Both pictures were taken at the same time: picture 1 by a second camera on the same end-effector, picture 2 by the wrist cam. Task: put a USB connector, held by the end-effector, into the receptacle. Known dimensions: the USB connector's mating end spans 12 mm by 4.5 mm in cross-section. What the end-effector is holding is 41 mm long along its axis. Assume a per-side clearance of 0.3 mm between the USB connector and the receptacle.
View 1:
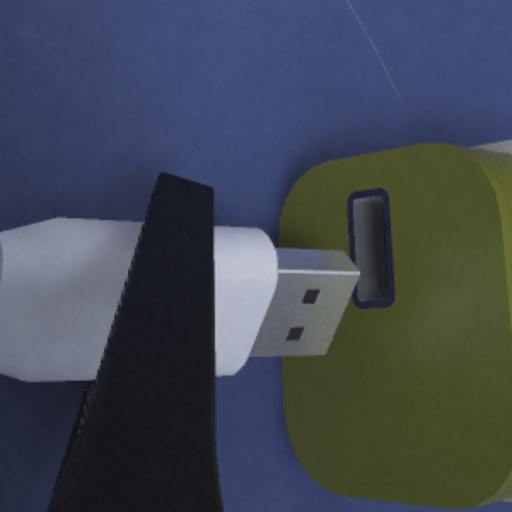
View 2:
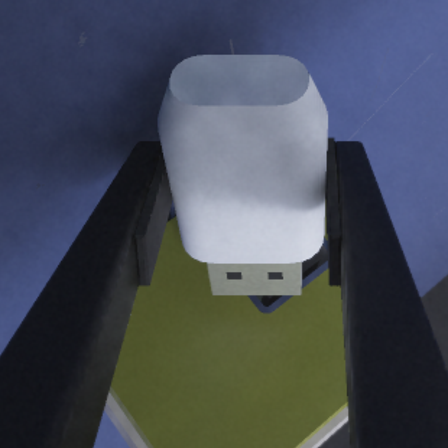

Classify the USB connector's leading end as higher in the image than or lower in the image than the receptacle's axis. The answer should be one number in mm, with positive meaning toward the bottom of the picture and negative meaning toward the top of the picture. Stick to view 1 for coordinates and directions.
7

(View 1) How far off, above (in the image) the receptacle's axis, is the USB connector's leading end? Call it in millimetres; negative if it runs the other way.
-7

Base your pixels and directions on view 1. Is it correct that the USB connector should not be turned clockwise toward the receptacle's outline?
Yes

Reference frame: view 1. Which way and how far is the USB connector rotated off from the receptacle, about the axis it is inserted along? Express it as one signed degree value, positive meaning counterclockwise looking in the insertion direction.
-40°

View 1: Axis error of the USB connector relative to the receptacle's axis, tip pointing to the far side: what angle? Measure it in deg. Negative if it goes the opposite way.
-12

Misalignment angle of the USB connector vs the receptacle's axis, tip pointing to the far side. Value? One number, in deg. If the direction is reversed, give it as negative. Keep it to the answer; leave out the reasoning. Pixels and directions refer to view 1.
-12
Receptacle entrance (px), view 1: [370, 248]
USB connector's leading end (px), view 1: [335, 302]
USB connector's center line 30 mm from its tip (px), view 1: [94, 300]
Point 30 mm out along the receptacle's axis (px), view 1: [180, 240]
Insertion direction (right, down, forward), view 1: [0.72, 0.16, 0.67]
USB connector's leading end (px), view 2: [257, 281]
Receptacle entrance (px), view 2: [289, 268]
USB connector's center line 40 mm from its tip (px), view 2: [240, 89]
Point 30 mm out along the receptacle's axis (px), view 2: [315, 185]
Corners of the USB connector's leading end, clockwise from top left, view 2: [214, 266], [301, 266], [301, 296], [211, 296]
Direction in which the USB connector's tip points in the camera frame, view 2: [0.00, 0.65, 0.76]
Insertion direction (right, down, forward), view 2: [-0.12, 0.50, 0.86]
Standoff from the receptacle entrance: 7 mm
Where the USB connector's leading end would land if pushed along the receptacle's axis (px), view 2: [253, 296]
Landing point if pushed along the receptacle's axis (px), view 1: [373, 302]

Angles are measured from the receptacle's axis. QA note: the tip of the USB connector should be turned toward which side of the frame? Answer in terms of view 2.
Left

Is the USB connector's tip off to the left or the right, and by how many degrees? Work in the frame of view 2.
The right, 9°
